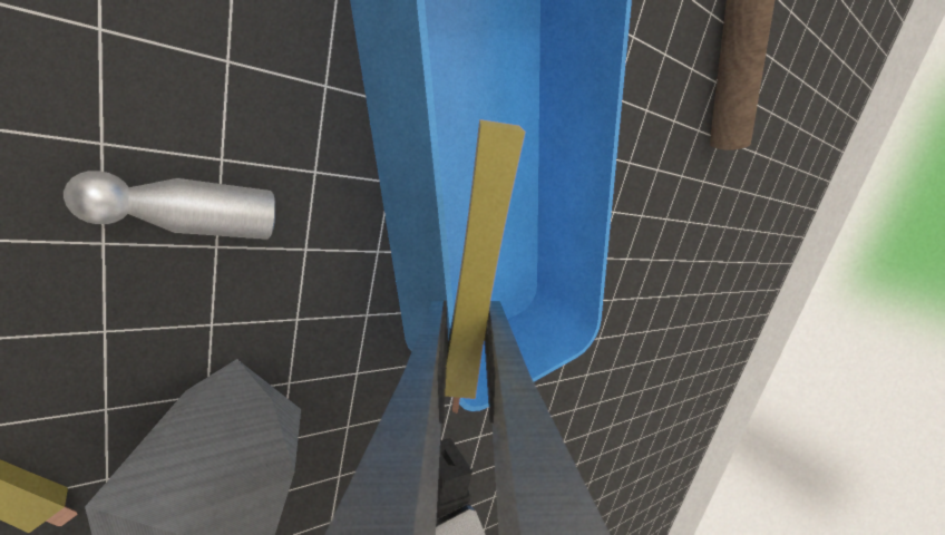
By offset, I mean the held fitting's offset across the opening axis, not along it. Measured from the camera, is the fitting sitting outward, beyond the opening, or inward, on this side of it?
Inward
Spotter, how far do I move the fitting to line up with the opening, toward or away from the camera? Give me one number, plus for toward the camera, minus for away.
-6.1 mm
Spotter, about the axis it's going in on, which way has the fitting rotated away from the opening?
Clockwise
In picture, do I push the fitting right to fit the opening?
Yes
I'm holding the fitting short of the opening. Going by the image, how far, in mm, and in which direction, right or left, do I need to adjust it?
1.3 mm, right
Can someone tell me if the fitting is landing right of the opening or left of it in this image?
It's landing left of it.
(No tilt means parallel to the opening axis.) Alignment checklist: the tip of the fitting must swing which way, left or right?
left
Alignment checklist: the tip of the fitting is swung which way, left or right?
right
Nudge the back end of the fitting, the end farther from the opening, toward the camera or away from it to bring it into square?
Away from it
